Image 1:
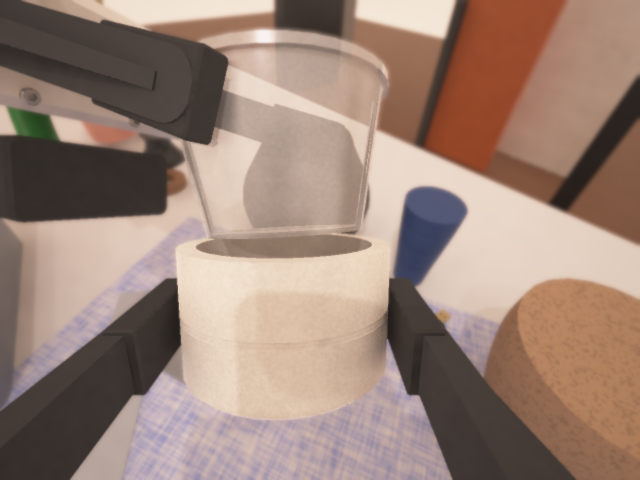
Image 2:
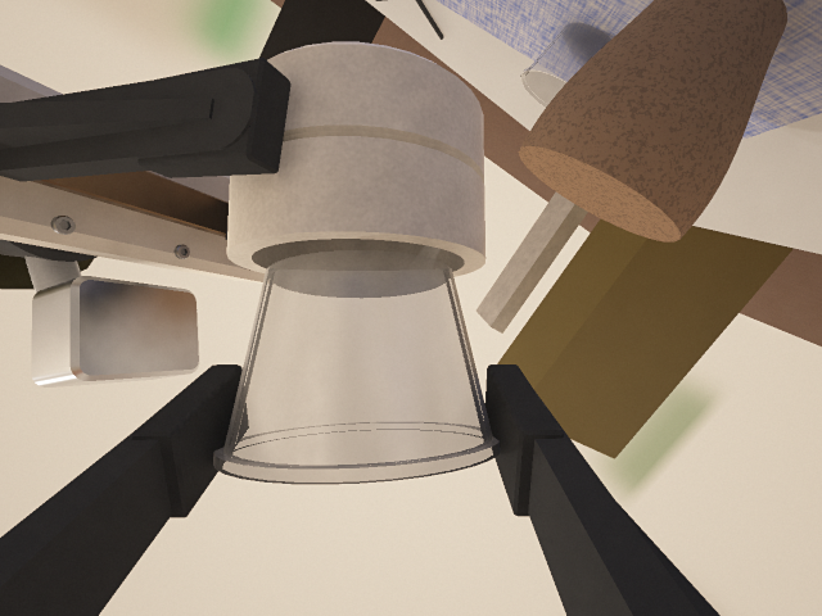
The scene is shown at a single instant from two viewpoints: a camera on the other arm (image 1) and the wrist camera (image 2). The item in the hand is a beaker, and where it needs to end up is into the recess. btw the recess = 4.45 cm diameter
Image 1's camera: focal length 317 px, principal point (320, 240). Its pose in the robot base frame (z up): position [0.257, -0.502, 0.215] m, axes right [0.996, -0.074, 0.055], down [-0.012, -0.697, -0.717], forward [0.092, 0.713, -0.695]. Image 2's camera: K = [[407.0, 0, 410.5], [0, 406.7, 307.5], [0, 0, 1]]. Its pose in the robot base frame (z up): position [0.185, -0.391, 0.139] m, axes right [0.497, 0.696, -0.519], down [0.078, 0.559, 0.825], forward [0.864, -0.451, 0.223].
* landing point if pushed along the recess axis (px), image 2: (361, 265)
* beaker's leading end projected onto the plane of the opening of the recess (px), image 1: (286, 242)
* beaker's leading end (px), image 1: (286, 232)
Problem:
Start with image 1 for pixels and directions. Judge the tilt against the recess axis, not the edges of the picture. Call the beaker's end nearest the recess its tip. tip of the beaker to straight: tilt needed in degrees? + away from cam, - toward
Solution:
+3.4°
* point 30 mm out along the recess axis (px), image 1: (284, 123)
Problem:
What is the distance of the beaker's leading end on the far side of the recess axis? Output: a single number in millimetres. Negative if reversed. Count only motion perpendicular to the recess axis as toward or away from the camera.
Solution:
0.1
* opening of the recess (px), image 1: (286, 242)
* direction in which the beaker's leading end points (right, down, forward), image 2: [-0.03, -0.99, 0.16]
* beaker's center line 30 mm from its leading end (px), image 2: (363, 420)
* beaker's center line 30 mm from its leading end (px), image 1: (279, 114)
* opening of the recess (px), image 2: (361, 265)
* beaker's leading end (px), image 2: (361, 277)
